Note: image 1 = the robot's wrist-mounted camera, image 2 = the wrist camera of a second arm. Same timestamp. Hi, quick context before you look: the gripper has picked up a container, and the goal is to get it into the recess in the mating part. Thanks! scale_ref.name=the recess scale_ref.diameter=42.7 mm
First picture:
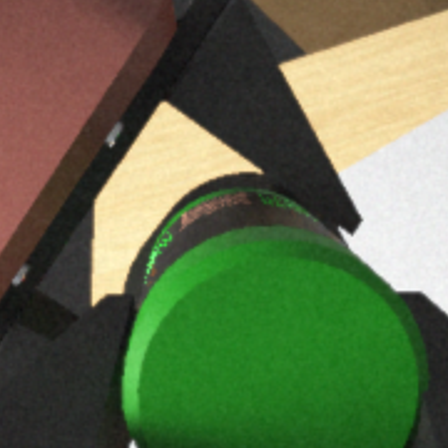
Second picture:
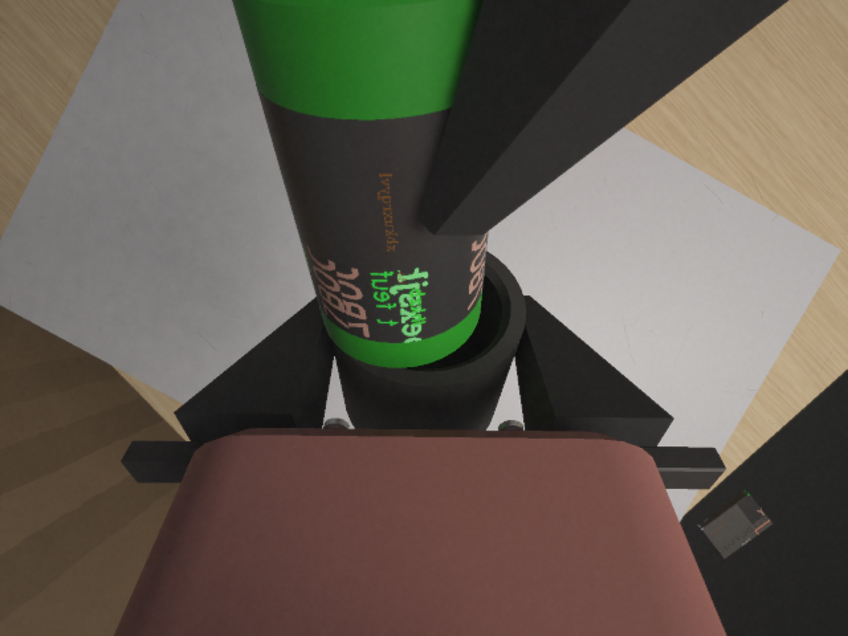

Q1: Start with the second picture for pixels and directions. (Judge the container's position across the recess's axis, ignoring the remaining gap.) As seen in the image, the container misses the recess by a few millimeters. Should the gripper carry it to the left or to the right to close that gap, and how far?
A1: To the right, 6 mm

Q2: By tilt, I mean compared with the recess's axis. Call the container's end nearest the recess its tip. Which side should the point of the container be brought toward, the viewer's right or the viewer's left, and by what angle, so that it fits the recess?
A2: The viewer's left, 4°

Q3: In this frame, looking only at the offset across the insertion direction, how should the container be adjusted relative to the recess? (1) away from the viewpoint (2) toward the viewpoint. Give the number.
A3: 1

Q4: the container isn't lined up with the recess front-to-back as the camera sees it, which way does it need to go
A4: back, away from the camera

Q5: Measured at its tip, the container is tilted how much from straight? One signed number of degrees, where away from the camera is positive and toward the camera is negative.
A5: -3°

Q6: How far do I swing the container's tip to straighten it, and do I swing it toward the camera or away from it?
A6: 3°, away from the camera
